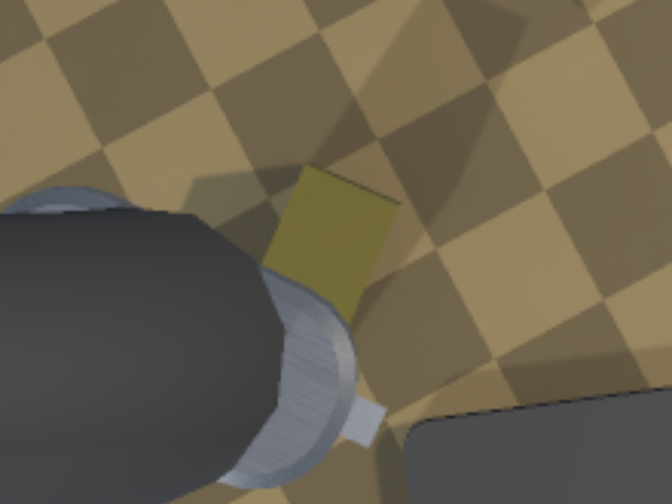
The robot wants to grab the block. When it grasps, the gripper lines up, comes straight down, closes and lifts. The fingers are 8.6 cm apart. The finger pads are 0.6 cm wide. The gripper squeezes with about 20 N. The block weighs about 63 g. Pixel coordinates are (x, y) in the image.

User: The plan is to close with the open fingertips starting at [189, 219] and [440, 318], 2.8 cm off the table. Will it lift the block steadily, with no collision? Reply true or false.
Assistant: true
